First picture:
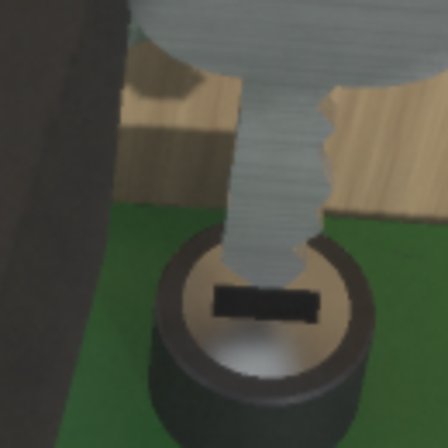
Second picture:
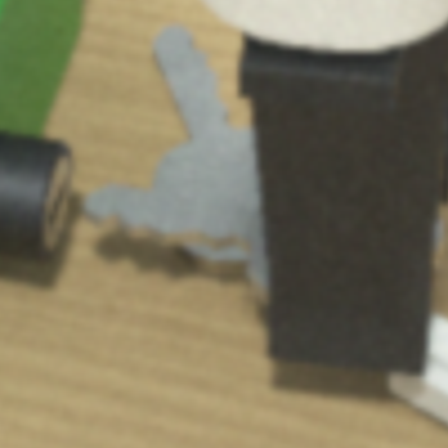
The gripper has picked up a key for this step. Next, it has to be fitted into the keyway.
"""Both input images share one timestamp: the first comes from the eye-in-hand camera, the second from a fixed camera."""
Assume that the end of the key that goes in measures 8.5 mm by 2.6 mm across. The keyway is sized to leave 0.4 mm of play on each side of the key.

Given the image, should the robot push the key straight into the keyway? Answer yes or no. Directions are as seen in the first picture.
Yes. It's lined up and straight, so slide it straight in.
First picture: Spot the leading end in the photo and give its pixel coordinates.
(269, 274)
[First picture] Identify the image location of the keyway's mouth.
(266, 304)
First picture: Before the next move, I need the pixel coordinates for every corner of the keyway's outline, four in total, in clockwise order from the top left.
(213, 284), (319, 291), (319, 324), (211, 317)
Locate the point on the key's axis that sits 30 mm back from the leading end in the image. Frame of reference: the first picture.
(305, 35)
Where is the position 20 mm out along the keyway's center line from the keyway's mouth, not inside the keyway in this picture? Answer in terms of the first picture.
(288, 156)
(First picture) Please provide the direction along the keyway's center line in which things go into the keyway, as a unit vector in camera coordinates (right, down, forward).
[-0.10, 0.75, 0.65]
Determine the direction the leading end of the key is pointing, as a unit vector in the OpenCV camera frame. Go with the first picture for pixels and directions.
[-0.10, 0.75, 0.65]
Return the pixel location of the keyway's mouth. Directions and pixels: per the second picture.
(57, 203)
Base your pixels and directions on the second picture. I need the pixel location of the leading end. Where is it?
(85, 206)
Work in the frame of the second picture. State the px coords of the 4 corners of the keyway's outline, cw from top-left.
(64, 174), (65, 189), (49, 232), (49, 217)
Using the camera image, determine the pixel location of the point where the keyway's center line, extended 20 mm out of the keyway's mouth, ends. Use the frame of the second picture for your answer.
(185, 224)
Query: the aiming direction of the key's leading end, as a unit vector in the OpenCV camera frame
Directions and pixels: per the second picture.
[-0.97, -0.17, 0.16]
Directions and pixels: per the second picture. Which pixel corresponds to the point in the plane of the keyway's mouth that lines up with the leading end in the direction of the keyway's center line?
(57, 201)
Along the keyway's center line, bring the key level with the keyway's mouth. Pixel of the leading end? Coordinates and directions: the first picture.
(264, 305)
